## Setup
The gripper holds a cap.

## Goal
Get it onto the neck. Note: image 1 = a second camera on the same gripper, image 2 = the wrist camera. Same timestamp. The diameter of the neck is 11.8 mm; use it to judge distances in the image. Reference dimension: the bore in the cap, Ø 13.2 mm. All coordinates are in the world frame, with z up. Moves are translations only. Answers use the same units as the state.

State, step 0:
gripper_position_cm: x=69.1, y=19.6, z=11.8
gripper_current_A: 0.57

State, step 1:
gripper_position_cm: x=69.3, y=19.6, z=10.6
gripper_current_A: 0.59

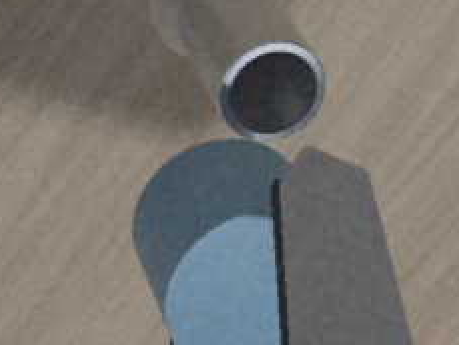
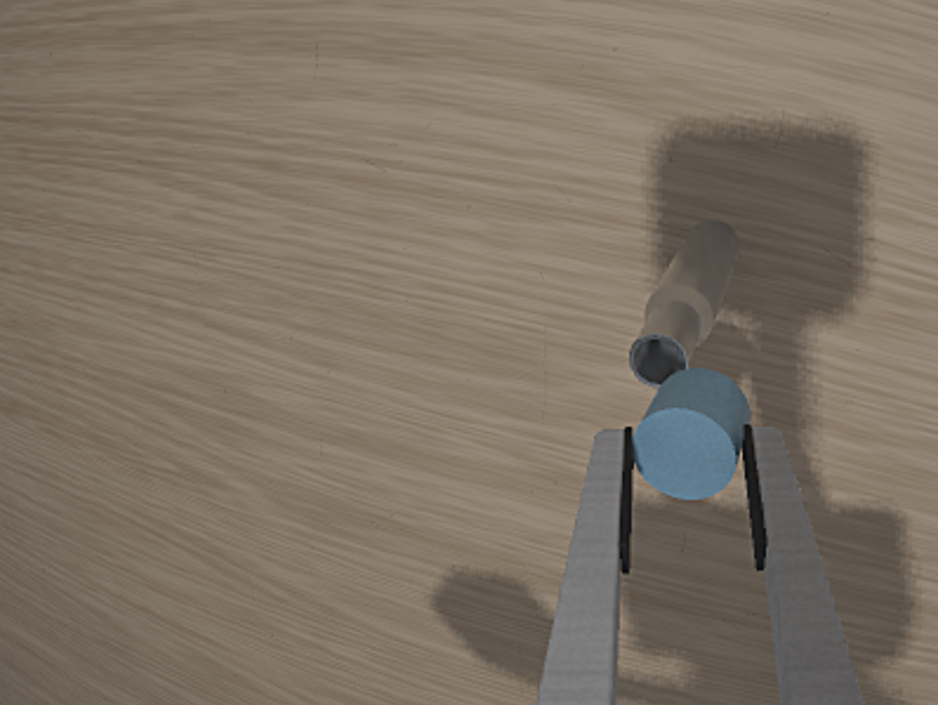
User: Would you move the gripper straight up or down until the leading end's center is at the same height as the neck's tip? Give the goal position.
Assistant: x=69.3, y=19.6, z=9.5
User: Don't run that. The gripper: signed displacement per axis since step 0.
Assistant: x=0.2, y=0.0, z=-1.2
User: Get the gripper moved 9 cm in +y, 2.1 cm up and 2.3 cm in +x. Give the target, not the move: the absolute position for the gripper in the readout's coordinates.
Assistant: x=71.6, y=28.6, z=12.7
